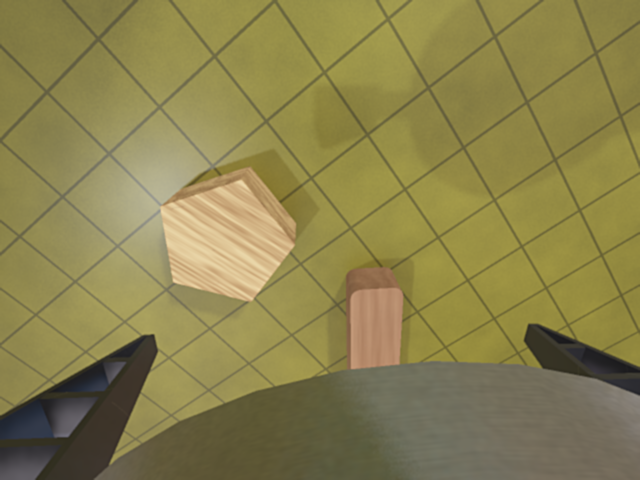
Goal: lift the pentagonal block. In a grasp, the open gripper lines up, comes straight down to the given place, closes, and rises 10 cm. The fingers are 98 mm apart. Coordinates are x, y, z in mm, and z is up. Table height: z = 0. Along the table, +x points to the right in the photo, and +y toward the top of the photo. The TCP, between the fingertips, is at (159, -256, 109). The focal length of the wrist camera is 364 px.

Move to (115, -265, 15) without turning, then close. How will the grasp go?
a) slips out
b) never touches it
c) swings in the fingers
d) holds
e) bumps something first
d

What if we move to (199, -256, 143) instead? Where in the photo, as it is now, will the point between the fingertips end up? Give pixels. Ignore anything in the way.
(584, 454)

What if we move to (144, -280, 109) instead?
(290, 406)

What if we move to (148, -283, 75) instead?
(305, 338)

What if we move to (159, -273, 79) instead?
(334, 322)

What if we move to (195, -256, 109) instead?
(480, 333)

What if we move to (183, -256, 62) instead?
(394, 257)

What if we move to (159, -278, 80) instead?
(334, 336)
